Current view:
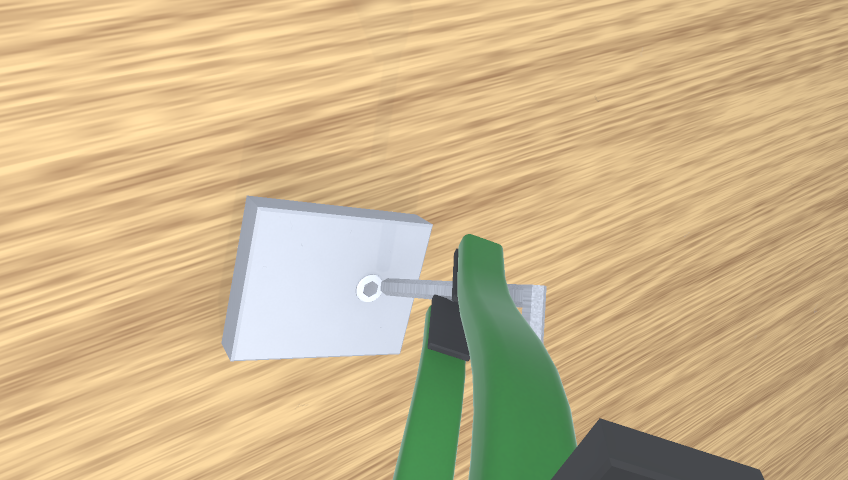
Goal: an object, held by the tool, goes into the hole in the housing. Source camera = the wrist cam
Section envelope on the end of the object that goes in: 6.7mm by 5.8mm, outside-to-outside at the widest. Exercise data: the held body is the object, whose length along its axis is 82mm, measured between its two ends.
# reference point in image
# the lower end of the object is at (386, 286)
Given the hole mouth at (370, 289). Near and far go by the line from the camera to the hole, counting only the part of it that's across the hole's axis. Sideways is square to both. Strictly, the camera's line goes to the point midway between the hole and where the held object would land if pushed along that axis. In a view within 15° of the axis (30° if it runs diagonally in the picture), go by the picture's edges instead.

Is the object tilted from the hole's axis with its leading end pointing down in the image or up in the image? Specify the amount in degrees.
Down, 19°

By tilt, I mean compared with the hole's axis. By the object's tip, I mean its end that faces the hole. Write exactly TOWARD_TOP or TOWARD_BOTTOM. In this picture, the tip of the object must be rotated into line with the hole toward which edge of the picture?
TOWARD_TOP

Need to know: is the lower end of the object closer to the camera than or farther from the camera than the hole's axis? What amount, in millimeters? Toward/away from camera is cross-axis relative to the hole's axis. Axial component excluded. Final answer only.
Farther, 3 mm
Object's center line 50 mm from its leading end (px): (469, 292)
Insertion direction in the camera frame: [-0.51, -0.34, 0.79]
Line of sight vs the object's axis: 33°
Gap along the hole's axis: 3 mm
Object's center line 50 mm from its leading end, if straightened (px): (456, 347)
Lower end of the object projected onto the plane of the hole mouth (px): (382, 283)
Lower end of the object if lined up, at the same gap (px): (374, 292)
